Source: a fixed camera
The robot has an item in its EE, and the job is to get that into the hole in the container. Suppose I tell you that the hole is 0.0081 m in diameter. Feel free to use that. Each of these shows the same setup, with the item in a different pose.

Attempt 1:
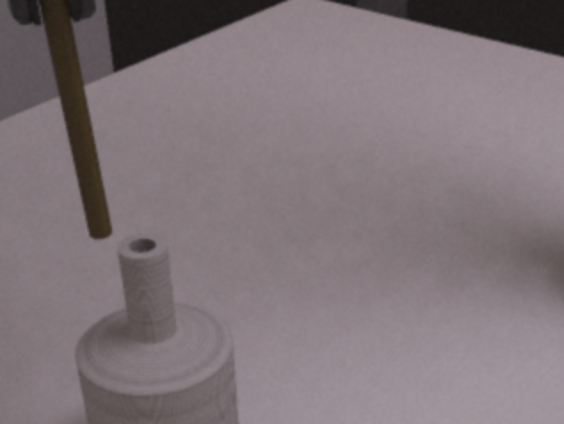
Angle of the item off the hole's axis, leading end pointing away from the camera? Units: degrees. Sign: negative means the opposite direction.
+5
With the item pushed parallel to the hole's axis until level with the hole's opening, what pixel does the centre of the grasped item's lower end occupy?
(104, 256)
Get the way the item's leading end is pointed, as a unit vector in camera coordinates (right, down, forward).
[-0.03, 0.75, 0.66]

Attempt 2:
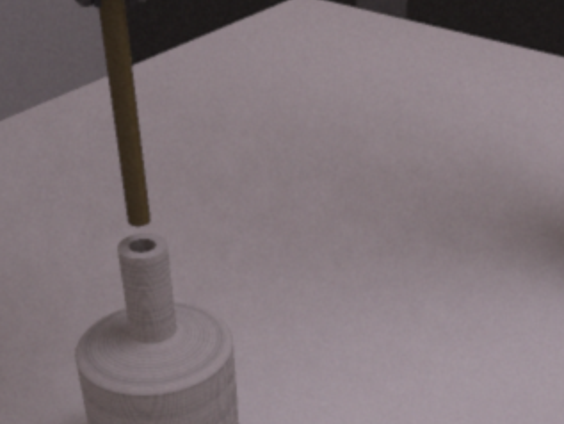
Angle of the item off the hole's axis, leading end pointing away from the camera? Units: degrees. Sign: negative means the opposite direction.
0
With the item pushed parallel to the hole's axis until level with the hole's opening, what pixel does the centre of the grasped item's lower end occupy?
(142, 245)
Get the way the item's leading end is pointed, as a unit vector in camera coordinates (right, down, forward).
[-0.04, 0.81, 0.59]
